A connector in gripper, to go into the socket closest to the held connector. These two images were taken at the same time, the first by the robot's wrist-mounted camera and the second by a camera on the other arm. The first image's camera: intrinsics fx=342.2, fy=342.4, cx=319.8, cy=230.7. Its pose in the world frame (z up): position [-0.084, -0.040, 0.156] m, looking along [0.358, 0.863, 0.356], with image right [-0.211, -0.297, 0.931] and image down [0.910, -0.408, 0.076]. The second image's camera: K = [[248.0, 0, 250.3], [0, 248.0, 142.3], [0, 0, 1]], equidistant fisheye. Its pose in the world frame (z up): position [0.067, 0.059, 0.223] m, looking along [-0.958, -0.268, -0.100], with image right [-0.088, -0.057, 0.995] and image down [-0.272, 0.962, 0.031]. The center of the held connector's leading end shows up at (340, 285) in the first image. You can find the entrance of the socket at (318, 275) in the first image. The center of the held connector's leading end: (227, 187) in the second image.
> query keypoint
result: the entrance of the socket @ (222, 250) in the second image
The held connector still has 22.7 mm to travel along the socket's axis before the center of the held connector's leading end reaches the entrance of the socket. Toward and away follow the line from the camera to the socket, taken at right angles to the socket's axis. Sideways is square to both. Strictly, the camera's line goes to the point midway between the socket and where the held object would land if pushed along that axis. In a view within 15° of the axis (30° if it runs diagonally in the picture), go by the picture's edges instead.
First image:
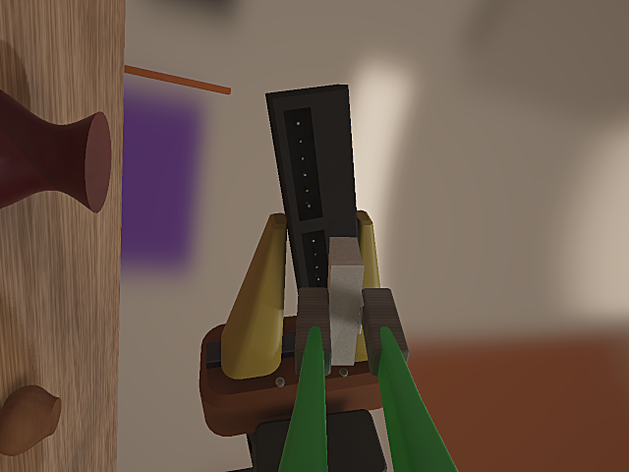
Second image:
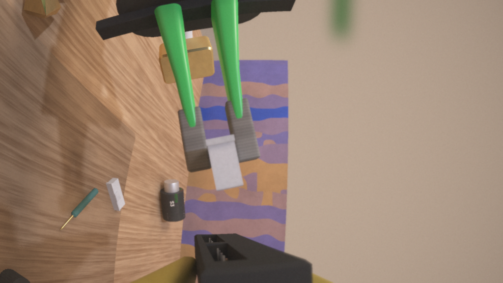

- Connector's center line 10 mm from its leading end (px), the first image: (342, 306)
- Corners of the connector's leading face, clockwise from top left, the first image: (329, 236), (356, 236), (348, 327), (325, 327)
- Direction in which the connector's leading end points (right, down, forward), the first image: [-0.01, -0.51, 0.86]
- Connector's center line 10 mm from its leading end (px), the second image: (222, 162)
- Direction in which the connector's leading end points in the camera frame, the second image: [0.21, 0.97, -0.14]
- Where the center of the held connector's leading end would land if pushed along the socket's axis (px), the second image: (229, 246)
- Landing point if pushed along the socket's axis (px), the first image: (325, 254)
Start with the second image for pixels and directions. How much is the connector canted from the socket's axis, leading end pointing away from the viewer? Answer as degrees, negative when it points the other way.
7
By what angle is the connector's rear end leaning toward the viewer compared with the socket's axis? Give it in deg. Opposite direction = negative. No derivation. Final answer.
7
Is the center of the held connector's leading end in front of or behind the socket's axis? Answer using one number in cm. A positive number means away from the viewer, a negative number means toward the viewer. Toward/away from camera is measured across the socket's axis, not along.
0.91
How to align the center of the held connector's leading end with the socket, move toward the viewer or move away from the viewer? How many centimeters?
0.91 cm toward
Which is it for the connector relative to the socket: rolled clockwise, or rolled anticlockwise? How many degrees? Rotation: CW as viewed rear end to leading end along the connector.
7 degrees clockwise
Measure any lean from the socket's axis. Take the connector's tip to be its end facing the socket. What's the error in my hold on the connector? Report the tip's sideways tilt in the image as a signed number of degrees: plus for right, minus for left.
11°
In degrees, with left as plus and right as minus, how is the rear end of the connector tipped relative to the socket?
+11°
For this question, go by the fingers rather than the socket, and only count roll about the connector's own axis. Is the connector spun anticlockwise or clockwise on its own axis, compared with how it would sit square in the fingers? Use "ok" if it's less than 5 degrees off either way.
ok
